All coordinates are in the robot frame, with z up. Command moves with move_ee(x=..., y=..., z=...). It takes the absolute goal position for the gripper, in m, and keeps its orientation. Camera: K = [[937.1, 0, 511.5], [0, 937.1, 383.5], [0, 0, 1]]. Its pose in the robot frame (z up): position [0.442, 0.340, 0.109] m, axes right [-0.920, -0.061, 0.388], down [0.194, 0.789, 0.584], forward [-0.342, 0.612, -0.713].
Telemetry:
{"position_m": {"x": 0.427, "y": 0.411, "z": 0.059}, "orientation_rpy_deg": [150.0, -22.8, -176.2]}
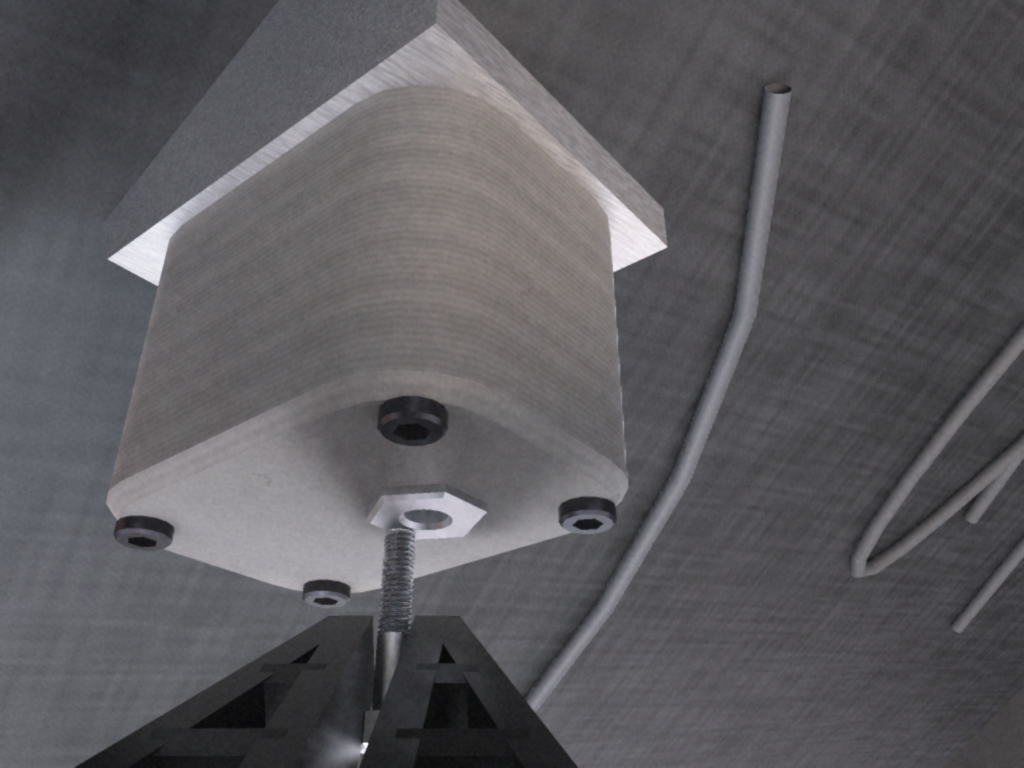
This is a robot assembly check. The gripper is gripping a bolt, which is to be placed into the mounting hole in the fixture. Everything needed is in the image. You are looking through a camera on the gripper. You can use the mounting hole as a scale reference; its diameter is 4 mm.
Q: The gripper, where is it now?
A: {"x": 0.427, "y": 0.411, "z": 0.059}

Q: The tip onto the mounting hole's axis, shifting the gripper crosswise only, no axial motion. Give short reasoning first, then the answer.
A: Now at {"x": 0.427, "y": 0.411, "z": 0.059}
Move by {"x": -0.002, "y": -0.003, "z": 0.002}
x: 0.427 - 0.002 = 0.425
y: 0.411 - 0.003 = 0.408
z: 0.059 + 0.002 = 0.061
Final answer: move_ee(x=0.425, y=0.408, z=0.061)
